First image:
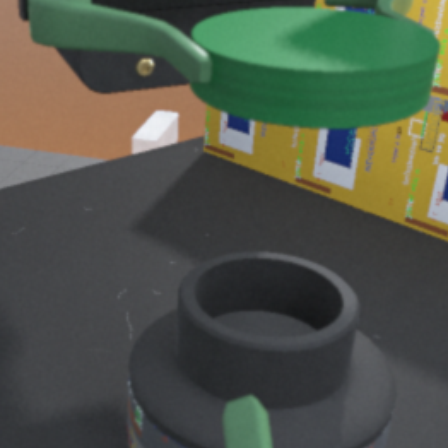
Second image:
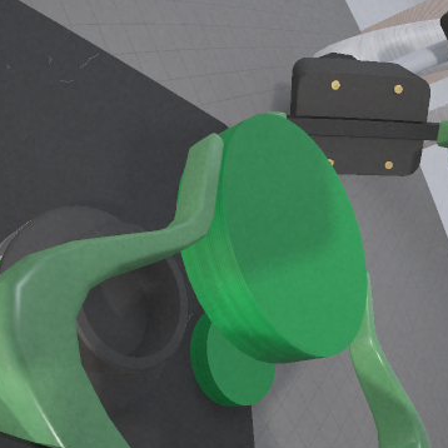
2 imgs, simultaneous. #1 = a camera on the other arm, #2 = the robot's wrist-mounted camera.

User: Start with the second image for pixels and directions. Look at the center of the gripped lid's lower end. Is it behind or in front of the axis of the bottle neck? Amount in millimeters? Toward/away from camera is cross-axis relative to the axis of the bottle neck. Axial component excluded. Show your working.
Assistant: The second image: leading end at [264, 244], bottle neck at [134, 294]
The first image: leading end at [306, 87], bottle neck at [267, 294]
Let g be the gap along the axis, d the offset away from the second image's camera, and s the offset downward in the second image
s ≈ -2.2 mm
In the second image it looks 30.2 mm out along the axis: 0.61 g + 0.79 d + 0.01 s = 30.2
In the first image it looks 46.9 mm out along the axis: 0.85 g - 0.49 d + 0.19 s = 46.9
Solving: g = 53.8 mm, d = -3.3 mm
Answer: In front, 3.3 mm

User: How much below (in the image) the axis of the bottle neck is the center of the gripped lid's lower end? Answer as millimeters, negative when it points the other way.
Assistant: -2.2
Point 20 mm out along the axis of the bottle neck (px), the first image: [275, 225]
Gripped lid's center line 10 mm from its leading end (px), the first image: [311, 42]
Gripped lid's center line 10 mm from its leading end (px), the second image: [302, 232]
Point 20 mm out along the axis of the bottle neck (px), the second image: [177, 282]
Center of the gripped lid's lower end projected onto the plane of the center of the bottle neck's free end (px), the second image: [123, 290]
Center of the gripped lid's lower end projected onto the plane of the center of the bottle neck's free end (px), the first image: [281, 290]

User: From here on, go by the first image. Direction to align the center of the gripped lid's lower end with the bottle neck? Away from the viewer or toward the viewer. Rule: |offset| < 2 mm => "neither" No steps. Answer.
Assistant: Toward

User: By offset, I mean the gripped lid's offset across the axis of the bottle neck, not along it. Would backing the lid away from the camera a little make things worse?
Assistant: Yes
